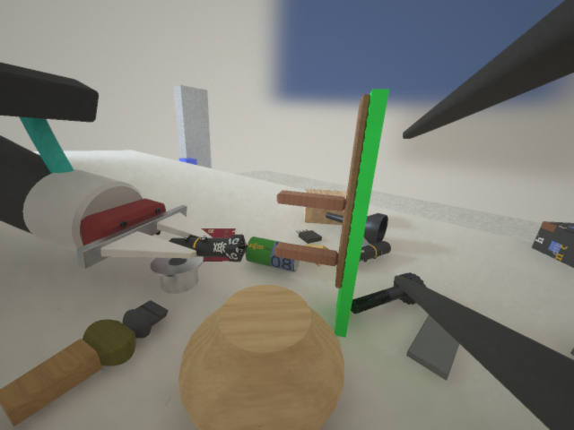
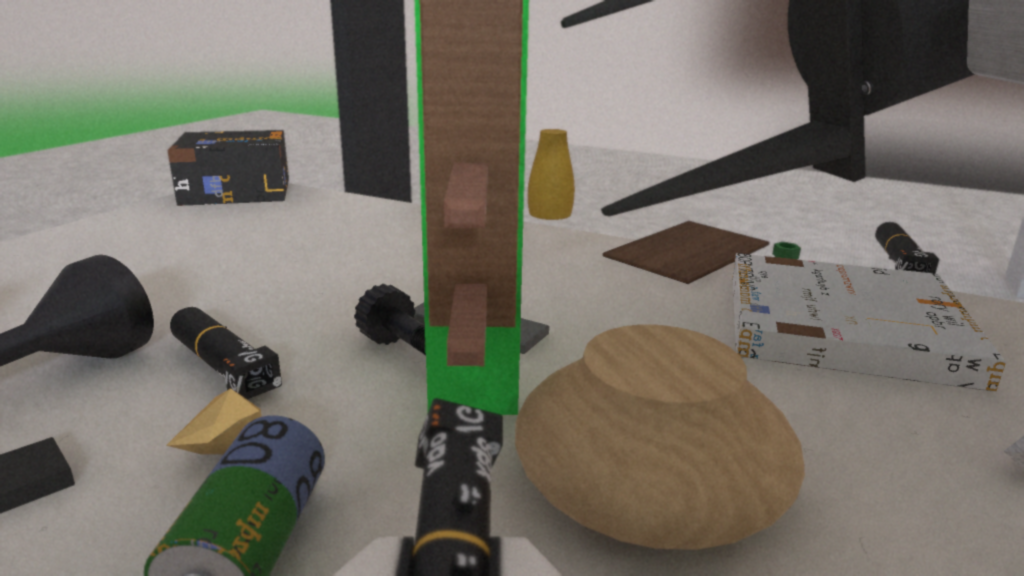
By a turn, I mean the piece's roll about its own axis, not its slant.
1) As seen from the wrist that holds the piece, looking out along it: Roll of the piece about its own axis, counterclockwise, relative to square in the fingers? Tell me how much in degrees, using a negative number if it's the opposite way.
-18
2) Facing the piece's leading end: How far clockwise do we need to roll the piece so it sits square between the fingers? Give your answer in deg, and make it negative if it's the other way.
18
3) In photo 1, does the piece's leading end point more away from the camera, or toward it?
toward
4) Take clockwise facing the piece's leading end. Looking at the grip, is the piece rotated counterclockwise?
yes
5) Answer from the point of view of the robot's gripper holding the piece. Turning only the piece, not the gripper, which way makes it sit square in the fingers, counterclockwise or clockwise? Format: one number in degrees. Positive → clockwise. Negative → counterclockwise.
-18
